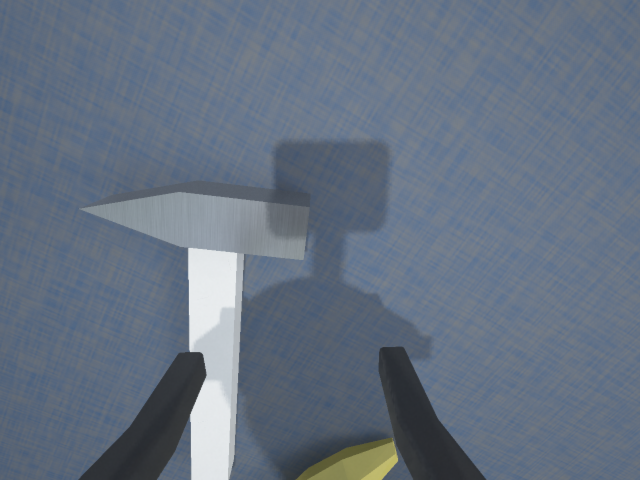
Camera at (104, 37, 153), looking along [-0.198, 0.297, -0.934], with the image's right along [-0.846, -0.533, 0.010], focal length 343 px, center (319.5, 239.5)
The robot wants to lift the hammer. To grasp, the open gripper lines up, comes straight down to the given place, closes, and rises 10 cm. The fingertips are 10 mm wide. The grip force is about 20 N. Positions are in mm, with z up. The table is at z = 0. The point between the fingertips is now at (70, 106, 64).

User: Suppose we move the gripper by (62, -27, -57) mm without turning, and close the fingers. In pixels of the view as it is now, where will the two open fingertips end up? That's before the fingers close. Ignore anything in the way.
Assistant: (139, 163) and (273, 160)

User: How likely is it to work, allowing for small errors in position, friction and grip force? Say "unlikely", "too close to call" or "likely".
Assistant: unlikely

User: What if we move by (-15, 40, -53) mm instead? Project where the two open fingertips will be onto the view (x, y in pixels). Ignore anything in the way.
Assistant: (230, 358) and (340, 355)

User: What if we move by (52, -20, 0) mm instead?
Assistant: (63, 234) and (267, 229)

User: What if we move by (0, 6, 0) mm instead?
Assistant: (197, 376) and (368, 372)
